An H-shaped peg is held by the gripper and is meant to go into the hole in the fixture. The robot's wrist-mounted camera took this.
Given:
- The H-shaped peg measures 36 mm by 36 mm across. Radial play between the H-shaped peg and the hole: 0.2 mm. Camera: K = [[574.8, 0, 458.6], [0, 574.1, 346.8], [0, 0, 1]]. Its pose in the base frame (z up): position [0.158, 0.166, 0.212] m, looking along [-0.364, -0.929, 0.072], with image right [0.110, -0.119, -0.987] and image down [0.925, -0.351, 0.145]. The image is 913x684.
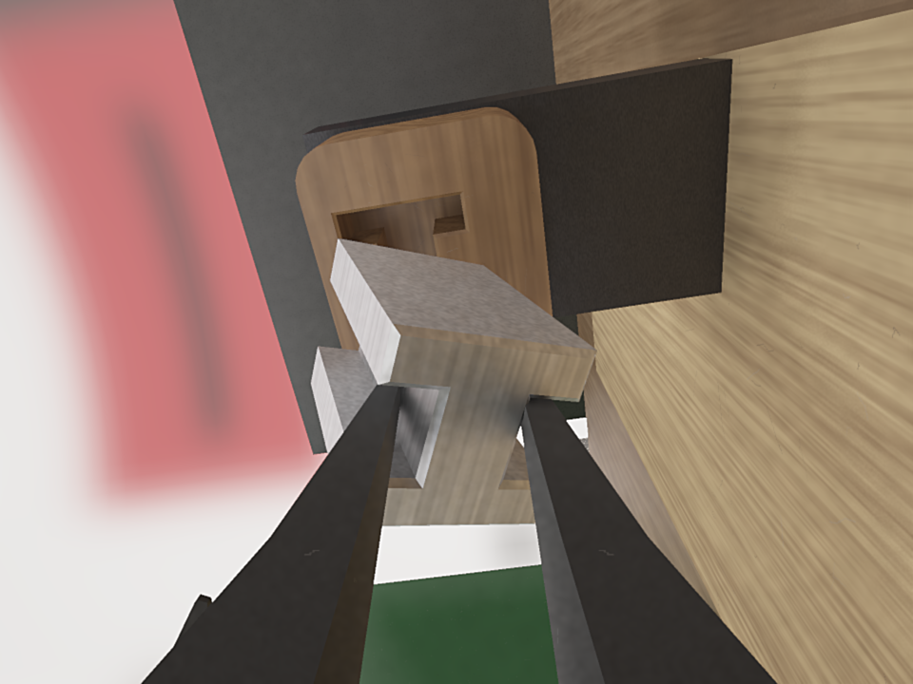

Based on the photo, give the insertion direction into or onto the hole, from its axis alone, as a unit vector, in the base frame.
[-0.75, -0.67, 0.00]

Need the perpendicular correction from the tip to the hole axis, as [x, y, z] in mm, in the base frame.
[-1.4, 1.6, -1.1]

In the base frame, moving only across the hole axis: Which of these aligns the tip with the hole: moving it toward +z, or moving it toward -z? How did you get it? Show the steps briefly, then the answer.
Move to the right ≈ 0.1 mm, along [0.27, -0.30, -0.92]
Move further from the camera ≈ -2.3 mm, along [0.61, -0.68, 0.40]
z: 0.1 × -0.92 + -2.3 × 0.4 = -1.0 mm
So: -z

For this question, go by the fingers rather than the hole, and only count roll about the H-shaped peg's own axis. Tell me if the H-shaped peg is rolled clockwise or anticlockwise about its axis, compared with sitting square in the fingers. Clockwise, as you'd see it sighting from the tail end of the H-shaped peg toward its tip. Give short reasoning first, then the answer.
Across its tip, its midline runs from [328, 312] to [459, 330]
Square in the fingers, that would run from [327, 330] to [461, 313]
So it's rolled about 15° clockwise
So: Clockwise

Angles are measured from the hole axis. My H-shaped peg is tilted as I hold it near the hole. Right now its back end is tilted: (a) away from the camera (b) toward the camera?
b

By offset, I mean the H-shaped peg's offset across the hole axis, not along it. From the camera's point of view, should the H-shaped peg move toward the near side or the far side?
Toward the near side.

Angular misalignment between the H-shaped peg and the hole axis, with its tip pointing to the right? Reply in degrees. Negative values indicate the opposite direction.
-18

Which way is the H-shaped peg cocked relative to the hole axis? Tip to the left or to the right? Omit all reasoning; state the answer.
Left

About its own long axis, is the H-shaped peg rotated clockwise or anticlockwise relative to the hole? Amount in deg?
25° clockwise

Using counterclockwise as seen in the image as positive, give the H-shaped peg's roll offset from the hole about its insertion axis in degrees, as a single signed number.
-25
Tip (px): [396, 321]
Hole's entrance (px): [409, 265]
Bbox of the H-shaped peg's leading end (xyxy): [318, 244, 472, 387]
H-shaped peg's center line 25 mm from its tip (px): [425, 364]
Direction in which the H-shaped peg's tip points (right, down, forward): [-0.33, -0.39, 0.86]
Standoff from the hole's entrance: 35.5 mm
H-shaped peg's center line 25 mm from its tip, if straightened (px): [385, 372]
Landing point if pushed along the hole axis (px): [407, 272]
